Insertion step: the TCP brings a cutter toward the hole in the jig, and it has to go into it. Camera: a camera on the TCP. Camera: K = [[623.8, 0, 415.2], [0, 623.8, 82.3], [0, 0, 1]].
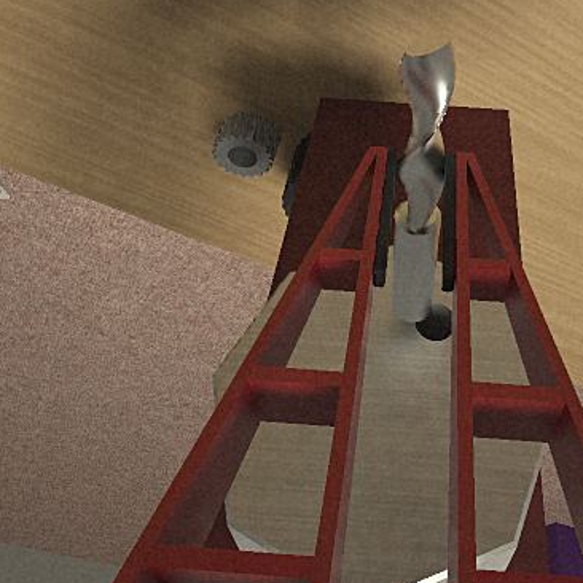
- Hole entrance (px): (435, 321)
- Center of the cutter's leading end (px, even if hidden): (412, 305)
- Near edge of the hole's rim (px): (433, 340)
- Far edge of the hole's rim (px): (436, 302)
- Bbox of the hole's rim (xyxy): [414, 302, 455, 341]
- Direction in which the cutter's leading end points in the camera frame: [-0.04, 0.77, 0.64]
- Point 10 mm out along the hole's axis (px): (438, 296)
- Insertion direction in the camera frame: [-0.04, 0.77, 0.64]
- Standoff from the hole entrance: 4.5 mm
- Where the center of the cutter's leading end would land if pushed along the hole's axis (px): (411, 316)
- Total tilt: 0 degrees
